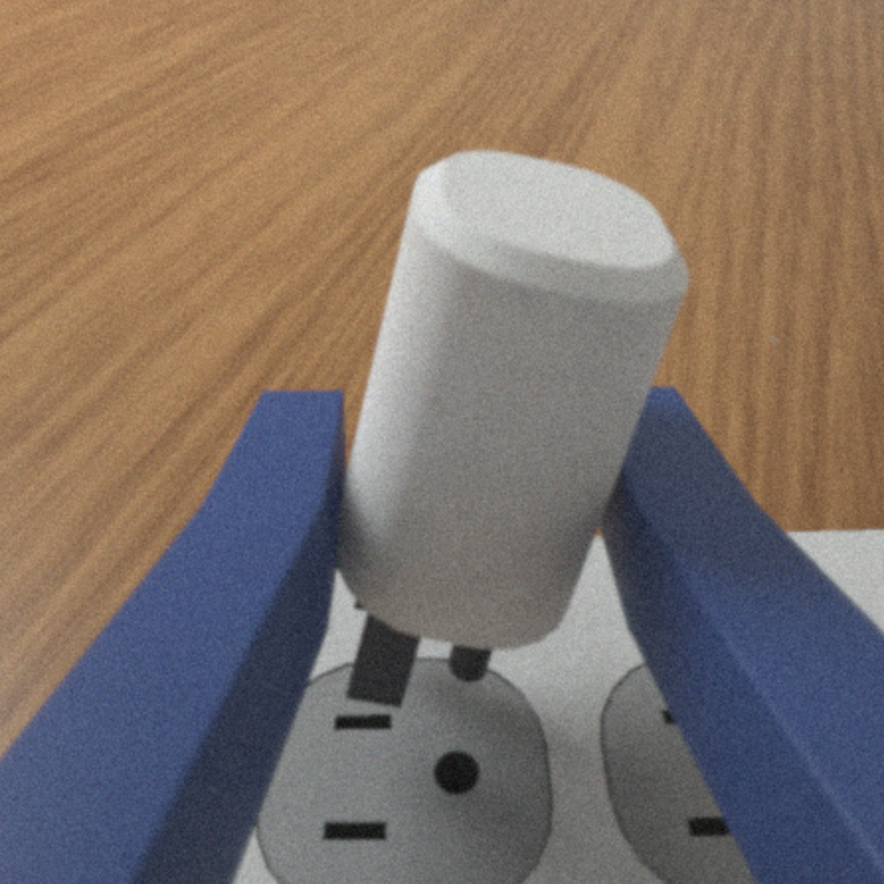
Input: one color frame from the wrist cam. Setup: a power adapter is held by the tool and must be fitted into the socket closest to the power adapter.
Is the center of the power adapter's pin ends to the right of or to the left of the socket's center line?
right
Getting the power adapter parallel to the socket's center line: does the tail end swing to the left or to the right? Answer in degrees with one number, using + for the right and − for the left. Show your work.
Lower end at [418, 660]
50 mm back along its center line: [524, 303]
If it were straight, that would be at [394, 299]
The difference has a component of 129.6 px to the right
At about 10.05 px/mm, that's 129.6 / 10.05 = 12.9 mm
Its tail end leans asin(12.9 / 50) = 15° that way, so its lower end points to the left
Answer: -15
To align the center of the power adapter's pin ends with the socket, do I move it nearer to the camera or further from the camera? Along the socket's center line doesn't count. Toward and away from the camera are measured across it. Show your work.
Lower end at [418, 660], socket at [404, 773]
Gap along the axis ≈ 5.8 mm
Pushed straight in, it lands at [420, 694]
Its miss has a component of 77.0 px further from the camera
Scale that way ≈ 7.88 px/mm
Offset = 77.0 / 7.88 = 9.8 mm
Answer: nearer
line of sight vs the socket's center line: 35°
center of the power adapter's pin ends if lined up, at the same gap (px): [401, 738]
